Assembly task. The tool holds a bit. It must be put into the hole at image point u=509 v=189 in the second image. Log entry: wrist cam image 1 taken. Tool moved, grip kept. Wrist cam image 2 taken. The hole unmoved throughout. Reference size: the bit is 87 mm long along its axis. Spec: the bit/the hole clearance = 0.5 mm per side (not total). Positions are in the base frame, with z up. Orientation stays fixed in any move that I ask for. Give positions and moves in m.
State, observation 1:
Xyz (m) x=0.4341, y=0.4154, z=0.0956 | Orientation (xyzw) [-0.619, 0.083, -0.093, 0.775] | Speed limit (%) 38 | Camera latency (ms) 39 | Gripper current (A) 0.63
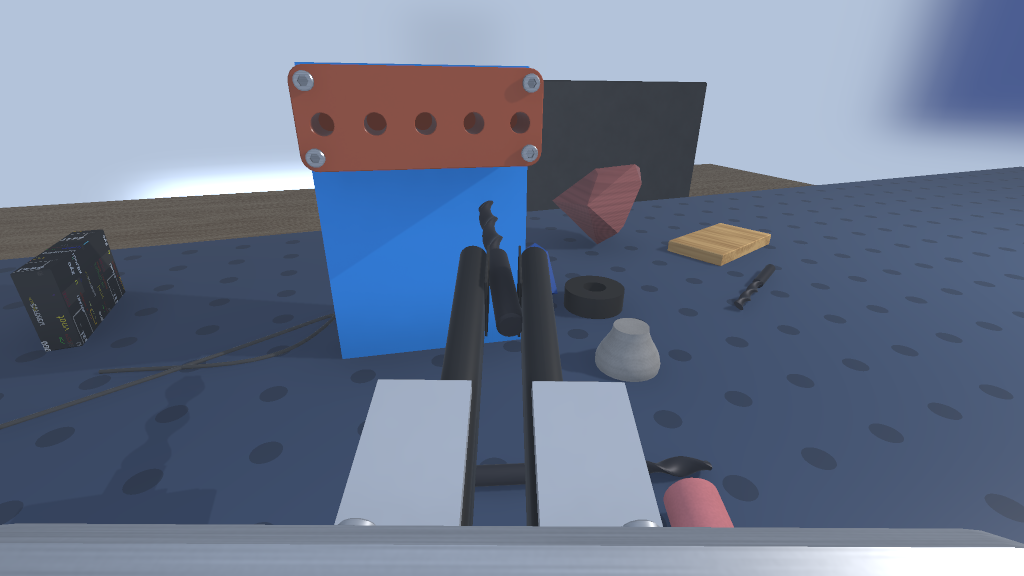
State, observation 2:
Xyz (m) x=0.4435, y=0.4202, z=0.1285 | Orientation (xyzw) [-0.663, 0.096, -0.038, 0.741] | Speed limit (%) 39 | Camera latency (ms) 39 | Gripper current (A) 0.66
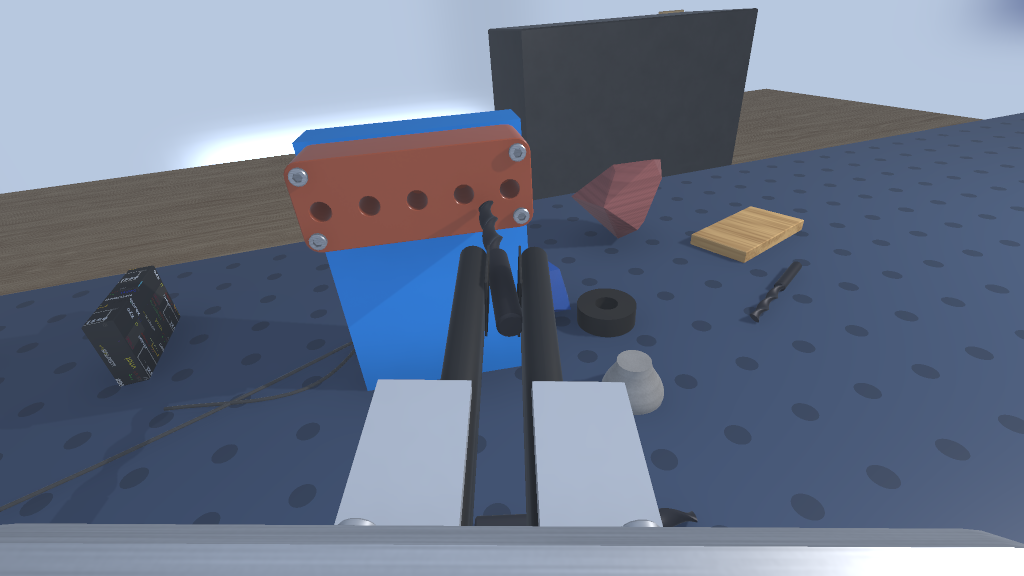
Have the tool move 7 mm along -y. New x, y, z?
x=0.4435, y=0.4132, z=0.1285

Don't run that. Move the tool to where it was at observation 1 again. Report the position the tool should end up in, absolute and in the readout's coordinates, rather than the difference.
x=0.4341, y=0.4154, z=0.0956
